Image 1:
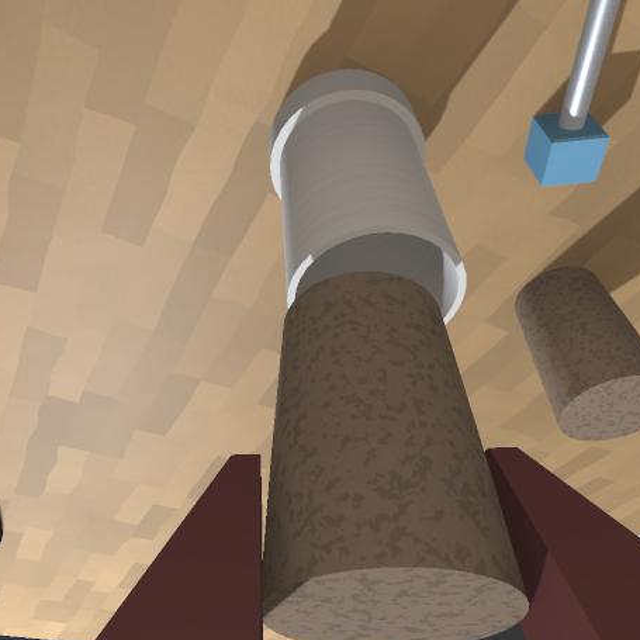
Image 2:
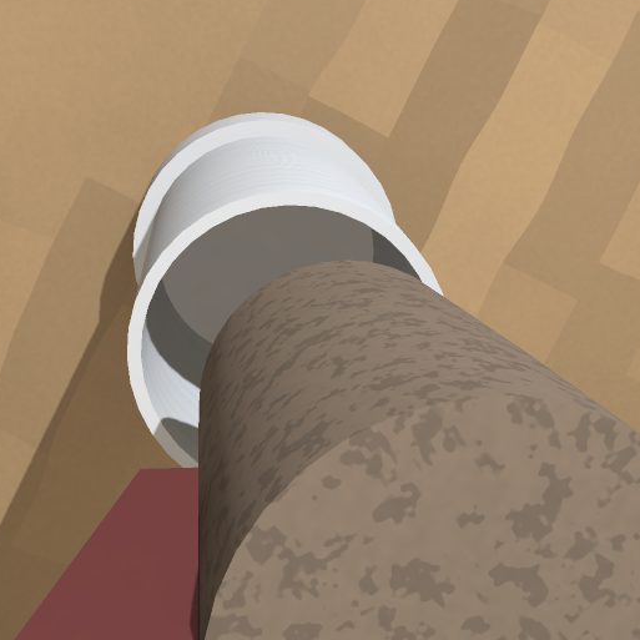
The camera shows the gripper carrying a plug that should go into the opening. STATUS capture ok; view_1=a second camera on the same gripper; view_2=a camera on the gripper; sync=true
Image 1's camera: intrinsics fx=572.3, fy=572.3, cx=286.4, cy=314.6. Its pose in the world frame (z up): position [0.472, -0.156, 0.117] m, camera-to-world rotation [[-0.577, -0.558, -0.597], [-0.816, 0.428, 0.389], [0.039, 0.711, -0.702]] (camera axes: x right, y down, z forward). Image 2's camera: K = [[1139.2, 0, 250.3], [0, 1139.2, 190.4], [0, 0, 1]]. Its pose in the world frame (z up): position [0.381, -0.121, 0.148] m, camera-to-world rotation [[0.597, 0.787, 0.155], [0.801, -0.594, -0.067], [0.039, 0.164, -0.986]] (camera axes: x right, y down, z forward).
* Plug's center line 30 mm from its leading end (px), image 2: (433,573)
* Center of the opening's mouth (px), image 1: (376,297)
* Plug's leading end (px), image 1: (361,329)
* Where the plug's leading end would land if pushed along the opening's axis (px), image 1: (354,291)
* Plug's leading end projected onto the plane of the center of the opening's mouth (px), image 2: (331,367)
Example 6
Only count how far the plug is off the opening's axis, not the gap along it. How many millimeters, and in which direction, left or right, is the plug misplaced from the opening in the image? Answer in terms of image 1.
3 mm, left
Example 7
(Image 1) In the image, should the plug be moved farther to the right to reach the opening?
Yes
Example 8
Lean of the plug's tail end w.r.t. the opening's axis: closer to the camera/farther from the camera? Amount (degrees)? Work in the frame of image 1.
Farther, 0.3°
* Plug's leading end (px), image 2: (342,400)
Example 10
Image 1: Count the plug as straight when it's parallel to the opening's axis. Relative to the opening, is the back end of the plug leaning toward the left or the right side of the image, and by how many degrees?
Toward the left side, 3.2 degrees
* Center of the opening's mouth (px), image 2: (290,351)
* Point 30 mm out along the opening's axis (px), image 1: (411,461)
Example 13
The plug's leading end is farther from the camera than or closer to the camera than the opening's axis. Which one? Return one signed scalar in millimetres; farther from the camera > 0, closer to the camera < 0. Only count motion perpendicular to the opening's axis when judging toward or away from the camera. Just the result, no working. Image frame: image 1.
-2
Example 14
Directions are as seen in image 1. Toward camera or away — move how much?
2 mm away from the camera.
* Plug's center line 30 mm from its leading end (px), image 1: (381,524)
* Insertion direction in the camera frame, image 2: [-0.04, -0.16, 0.99]
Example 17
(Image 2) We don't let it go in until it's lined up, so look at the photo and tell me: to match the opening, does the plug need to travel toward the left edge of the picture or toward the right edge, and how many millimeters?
Toward the left edge, 3 mm
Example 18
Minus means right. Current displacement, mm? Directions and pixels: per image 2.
-3 mm
